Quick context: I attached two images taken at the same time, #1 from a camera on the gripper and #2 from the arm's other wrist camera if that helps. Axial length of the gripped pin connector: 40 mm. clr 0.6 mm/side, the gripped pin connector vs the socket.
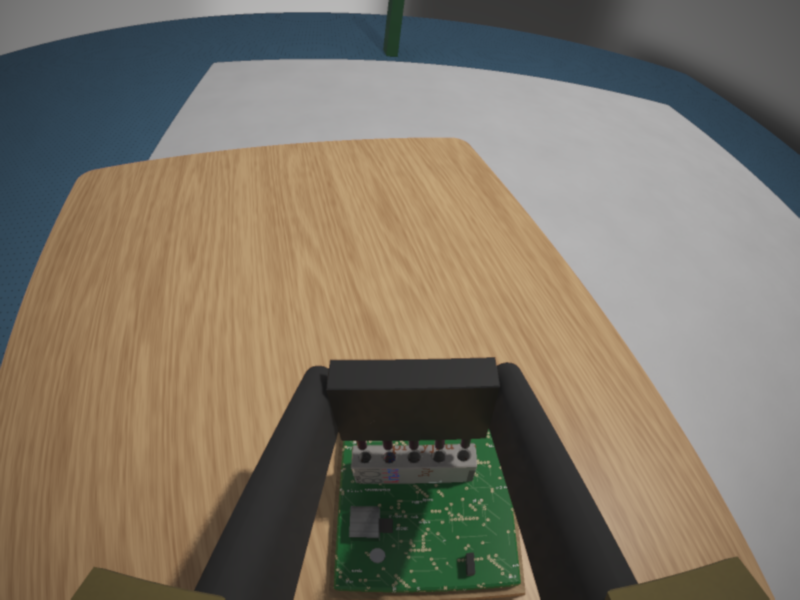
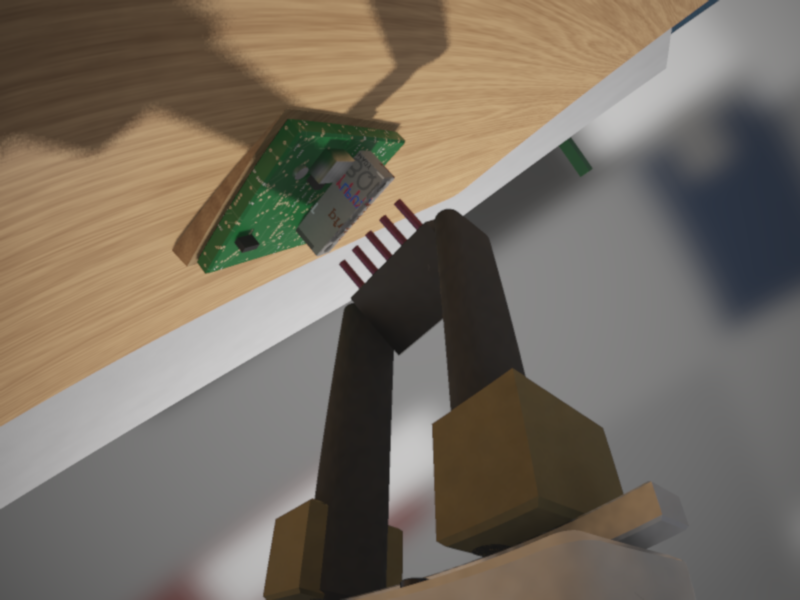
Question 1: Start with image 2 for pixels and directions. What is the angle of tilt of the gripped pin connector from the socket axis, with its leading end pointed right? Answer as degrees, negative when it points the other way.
0.2
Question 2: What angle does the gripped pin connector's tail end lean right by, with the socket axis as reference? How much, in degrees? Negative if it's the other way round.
-0.2
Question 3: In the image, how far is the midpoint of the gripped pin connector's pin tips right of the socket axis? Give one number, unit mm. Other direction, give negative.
0.2
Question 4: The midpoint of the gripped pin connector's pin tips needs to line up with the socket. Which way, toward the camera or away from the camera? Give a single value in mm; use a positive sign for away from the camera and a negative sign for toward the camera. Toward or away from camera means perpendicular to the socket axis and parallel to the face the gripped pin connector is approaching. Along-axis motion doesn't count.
-0.3
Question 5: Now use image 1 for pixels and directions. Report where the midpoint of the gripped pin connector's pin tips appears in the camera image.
[413, 445]
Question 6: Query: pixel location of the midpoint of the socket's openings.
[414, 456]
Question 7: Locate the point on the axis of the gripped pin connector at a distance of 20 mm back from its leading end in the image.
[413, 414]
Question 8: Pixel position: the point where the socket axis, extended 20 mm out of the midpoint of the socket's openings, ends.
[413, 427]
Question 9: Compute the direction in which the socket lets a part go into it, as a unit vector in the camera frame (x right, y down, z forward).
[0.01, 0.71, 0.70]
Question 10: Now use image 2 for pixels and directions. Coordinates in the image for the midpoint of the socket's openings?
[354, 218]
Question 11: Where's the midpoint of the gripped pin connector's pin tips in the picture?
[368, 233]
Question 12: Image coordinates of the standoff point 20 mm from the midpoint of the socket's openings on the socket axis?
[391, 260]
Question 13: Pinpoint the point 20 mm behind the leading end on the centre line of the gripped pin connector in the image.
[405, 275]
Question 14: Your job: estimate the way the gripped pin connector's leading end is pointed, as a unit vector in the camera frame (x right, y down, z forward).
[-0.65, -0.76, 0.08]
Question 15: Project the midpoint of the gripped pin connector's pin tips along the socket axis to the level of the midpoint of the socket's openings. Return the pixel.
[355, 218]
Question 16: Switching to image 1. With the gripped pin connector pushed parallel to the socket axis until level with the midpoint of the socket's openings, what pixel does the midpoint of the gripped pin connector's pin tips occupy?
[413, 455]
